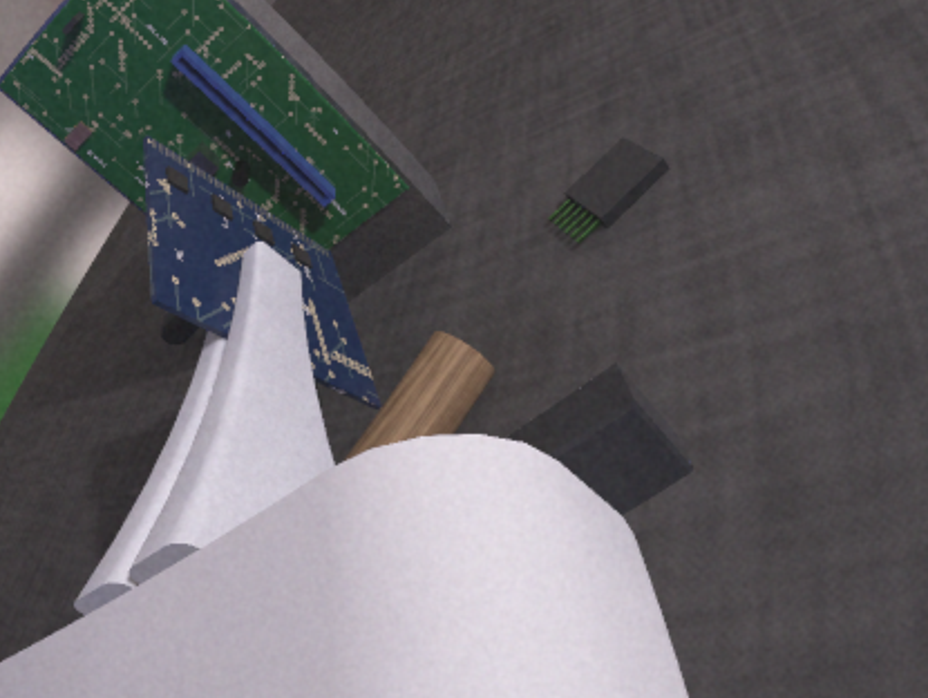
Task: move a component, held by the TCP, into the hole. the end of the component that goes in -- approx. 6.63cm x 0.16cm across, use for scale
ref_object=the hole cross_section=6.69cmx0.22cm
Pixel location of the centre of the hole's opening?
[256, 131]
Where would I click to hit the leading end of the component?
[244, 199]
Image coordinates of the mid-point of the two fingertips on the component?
[260, 272]
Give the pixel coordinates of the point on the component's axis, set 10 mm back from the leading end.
[250, 223]
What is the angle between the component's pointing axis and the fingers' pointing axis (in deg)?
15
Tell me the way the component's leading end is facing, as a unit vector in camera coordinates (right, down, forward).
[-0.19, -0.71, 0.68]
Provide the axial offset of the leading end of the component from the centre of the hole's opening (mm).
42
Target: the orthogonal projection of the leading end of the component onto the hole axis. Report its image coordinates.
[248, 192]
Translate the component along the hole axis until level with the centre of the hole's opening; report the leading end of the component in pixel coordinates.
[253, 137]
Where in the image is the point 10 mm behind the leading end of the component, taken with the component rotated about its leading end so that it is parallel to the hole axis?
[242, 218]
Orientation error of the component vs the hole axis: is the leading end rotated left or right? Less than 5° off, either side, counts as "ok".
Left
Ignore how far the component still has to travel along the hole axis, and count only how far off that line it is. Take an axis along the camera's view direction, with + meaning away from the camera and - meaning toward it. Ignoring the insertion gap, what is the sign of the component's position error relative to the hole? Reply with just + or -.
+
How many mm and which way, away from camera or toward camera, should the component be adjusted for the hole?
2 mm toward the camera.
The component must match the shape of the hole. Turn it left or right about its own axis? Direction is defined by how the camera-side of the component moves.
Right
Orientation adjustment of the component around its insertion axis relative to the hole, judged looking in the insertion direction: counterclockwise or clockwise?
clockwise
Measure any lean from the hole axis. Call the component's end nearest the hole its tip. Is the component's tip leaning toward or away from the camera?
It's leaning toward the camera.
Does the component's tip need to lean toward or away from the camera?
It needs to lean away from the camera.
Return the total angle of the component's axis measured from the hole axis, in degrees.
15
